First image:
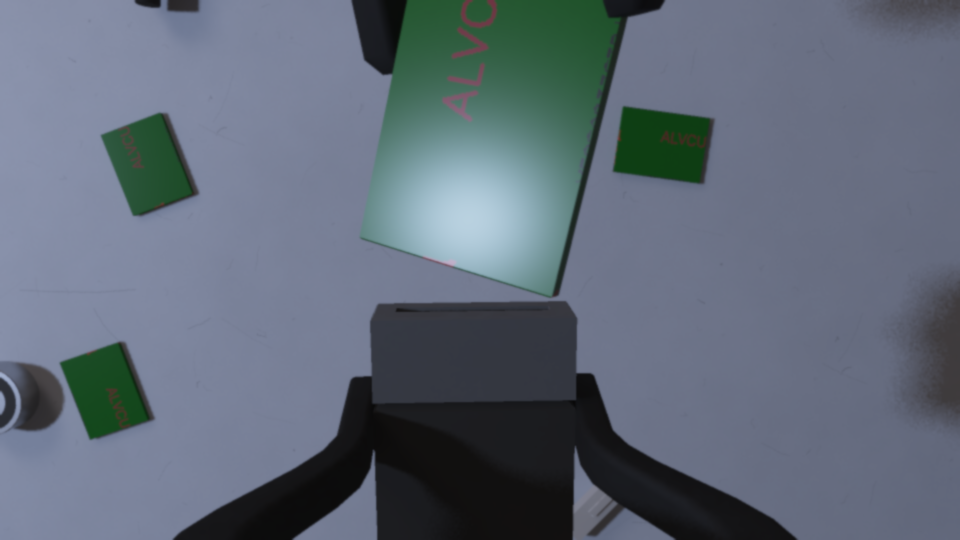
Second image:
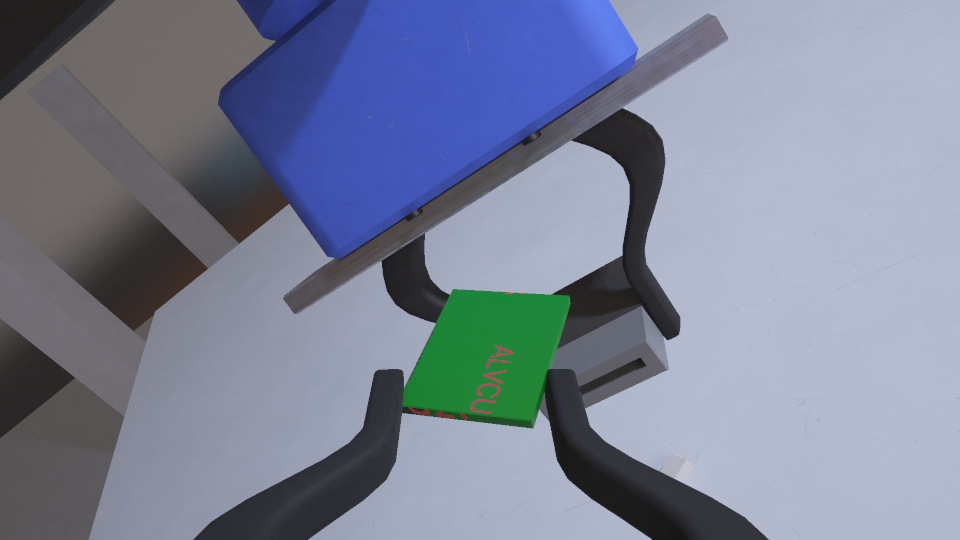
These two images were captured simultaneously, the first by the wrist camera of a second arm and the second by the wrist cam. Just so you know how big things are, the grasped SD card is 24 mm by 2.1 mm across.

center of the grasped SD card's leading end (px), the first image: (453, 266)
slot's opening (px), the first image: (473, 308)
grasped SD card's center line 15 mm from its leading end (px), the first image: (484, 129)
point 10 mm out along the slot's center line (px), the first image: (472, 247)
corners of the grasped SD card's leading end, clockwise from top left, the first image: (359, 238), (369, 238), (558, 297), (551, 298)
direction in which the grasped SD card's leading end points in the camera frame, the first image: [-0.22, 0.96, 0.15]
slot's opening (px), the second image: (596, 384)
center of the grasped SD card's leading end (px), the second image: (510, 295)
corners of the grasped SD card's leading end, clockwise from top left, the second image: (453, 288), (569, 295), (570, 303), (455, 296)
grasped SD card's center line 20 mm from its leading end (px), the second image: (482, 366)
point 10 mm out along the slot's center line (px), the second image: (597, 412)
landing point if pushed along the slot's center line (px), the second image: (515, 261)
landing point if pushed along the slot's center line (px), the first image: (455, 389)

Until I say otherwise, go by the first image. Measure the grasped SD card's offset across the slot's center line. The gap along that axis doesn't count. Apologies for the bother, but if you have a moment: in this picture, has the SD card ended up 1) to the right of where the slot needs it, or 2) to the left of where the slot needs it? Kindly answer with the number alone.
2

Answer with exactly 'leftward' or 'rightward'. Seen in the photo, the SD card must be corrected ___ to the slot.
rightward

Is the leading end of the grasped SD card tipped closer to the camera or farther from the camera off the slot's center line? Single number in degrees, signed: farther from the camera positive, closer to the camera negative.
-1

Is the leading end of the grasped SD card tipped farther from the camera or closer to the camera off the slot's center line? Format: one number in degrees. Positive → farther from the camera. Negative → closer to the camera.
-1

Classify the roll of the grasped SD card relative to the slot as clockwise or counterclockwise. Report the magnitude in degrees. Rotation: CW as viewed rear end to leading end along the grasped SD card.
29° clockwise

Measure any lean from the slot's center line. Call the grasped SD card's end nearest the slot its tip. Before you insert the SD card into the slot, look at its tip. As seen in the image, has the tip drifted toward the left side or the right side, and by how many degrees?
The left side, 13 degrees

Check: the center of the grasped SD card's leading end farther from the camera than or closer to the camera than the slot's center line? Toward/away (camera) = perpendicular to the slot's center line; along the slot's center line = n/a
closer

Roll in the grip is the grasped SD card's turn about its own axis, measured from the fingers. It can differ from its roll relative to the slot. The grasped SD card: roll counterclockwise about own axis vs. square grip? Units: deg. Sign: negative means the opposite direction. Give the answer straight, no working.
11
